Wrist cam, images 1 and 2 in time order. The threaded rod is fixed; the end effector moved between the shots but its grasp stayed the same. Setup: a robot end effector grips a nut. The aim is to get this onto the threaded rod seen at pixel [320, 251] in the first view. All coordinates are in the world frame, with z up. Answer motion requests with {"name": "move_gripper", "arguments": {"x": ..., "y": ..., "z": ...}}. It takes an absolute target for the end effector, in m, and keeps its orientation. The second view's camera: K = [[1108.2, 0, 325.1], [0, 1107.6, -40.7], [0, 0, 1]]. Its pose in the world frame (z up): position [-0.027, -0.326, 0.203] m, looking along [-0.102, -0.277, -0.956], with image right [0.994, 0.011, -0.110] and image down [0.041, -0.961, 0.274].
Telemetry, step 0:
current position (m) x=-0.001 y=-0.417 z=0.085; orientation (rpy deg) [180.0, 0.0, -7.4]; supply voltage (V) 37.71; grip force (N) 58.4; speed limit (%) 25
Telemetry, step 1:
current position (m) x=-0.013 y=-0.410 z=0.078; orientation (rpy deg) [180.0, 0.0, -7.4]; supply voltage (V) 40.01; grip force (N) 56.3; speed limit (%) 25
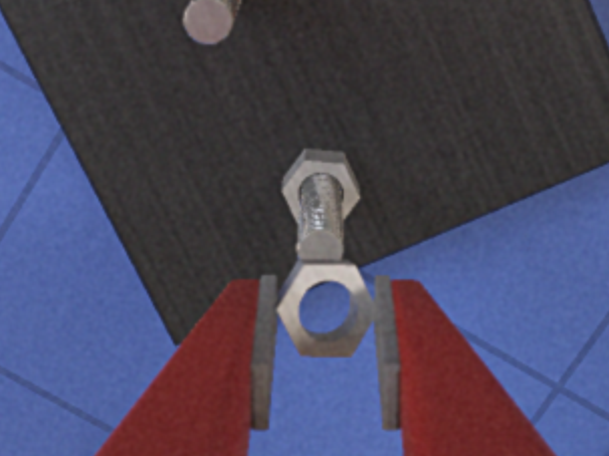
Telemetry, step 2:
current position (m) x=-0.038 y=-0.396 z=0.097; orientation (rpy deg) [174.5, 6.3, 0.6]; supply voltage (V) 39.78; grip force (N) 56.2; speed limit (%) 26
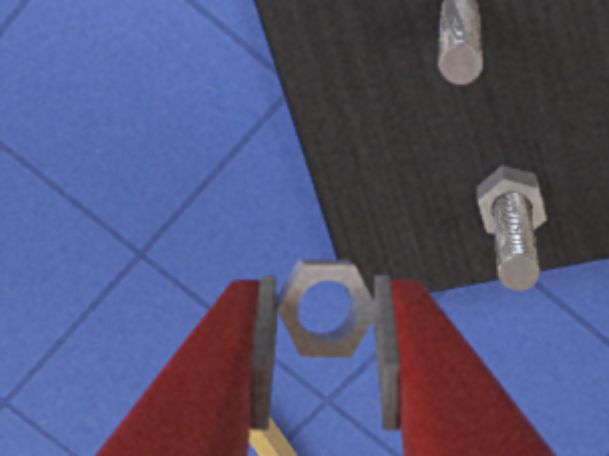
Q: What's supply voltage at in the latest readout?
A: 39.78 V
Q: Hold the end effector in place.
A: {"name": "move_gripper", "arguments": {"x": -0.038, "y": -0.396, "z": 0.097}}
